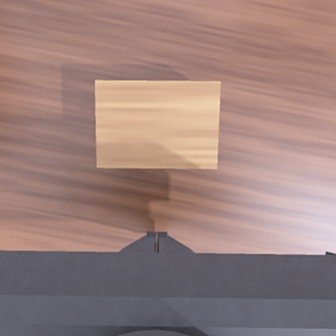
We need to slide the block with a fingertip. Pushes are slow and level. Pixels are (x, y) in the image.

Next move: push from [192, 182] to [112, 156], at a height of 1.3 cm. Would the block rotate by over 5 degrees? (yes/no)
yes
